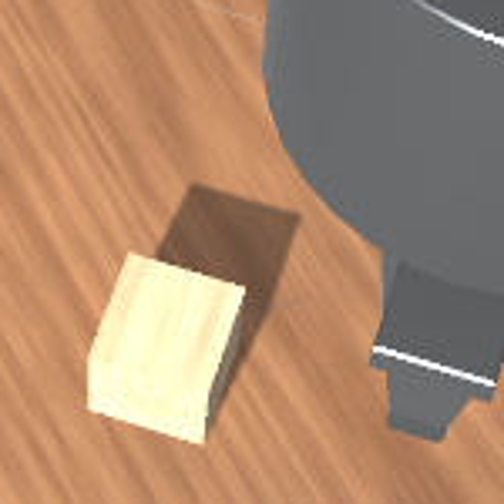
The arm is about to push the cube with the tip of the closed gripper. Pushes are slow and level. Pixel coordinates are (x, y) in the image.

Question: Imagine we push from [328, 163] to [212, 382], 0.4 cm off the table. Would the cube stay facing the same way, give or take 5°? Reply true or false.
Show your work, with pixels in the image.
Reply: In the image, it goes mostly down.
The center of mass is at [165, 349]. Projected to the push's height, it's at [164, 366].
The push's line passes right of the center of mass.
Pushing down, right of the center of mass, turns it clockwise.
Answer: false
